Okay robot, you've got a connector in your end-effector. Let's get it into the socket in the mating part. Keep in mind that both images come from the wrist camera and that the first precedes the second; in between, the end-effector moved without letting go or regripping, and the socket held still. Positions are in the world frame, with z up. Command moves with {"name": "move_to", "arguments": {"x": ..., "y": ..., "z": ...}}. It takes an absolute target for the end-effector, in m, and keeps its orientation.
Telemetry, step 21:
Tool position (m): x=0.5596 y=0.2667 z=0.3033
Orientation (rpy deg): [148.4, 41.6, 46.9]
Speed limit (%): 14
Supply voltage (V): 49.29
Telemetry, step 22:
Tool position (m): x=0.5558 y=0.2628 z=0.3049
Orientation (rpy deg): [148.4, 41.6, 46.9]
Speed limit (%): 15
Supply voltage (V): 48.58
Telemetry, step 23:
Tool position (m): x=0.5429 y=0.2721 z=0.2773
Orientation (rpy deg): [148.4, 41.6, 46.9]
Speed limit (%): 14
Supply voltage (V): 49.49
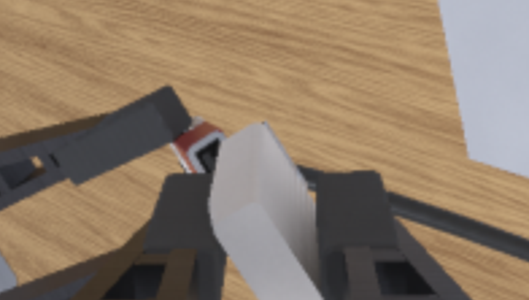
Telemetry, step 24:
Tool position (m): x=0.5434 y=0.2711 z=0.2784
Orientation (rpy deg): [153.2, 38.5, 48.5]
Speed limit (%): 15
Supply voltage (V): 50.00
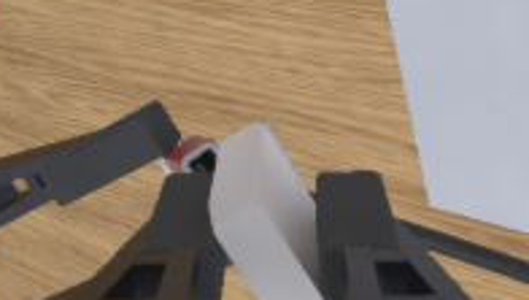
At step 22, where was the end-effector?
x=0.5558 y=0.2628 z=0.3049
